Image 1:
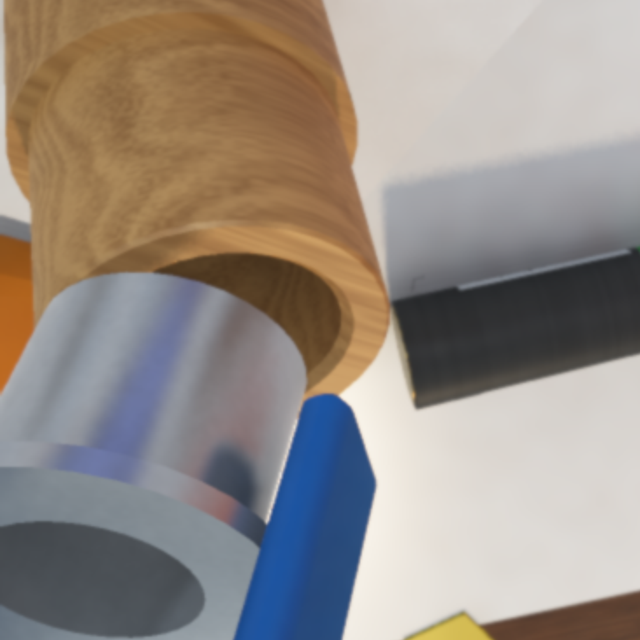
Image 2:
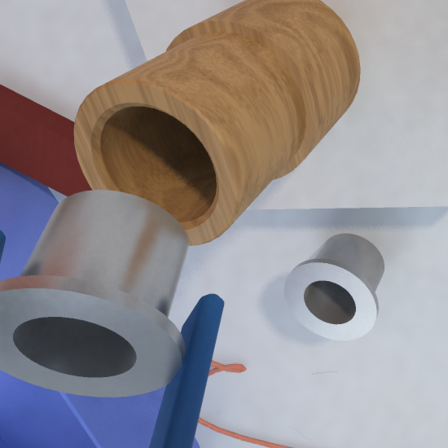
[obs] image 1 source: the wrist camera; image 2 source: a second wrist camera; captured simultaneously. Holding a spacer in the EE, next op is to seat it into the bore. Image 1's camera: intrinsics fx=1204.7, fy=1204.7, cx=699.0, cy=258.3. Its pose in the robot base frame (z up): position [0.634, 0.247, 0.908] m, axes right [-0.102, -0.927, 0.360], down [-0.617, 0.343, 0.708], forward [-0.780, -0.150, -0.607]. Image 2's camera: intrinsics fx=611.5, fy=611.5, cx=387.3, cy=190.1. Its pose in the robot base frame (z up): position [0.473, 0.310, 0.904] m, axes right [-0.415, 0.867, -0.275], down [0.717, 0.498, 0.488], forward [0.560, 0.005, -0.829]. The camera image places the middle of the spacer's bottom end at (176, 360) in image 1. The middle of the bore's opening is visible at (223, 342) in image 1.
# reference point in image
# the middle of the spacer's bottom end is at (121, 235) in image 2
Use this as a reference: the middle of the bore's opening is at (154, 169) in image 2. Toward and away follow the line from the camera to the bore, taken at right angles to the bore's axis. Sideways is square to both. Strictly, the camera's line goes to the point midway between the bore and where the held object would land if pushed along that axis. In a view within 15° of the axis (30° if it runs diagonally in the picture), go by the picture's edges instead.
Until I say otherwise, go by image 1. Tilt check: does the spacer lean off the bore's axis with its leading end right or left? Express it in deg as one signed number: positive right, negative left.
22
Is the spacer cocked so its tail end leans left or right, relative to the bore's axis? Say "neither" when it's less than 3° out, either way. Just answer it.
Left
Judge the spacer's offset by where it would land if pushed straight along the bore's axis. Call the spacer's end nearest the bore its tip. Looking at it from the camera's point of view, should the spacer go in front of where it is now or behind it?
behind
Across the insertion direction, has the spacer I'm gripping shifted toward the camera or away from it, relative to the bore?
It has shifted toward the camera.
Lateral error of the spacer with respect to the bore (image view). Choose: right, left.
Left
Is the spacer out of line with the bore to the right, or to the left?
left
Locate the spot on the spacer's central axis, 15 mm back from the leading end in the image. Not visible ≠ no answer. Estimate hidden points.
(116, 511)
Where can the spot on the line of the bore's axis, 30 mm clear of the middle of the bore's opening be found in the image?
(269, 624)
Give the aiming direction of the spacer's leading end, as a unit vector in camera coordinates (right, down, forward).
[0.00, -0.71, 0.71]
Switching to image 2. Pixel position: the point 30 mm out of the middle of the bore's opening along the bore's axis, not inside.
(15, 277)
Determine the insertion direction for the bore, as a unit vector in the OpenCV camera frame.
[0.27, -0.49, 0.83]
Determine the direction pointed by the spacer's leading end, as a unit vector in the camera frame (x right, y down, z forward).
[0.00, -0.71, 0.71]
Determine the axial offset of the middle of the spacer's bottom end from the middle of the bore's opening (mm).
8
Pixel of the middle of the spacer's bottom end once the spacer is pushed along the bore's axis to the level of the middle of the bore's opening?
(150, 210)
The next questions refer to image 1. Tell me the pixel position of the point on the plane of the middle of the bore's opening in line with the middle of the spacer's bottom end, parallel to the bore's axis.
(167, 292)
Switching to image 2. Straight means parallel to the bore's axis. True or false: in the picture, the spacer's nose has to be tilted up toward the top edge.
False
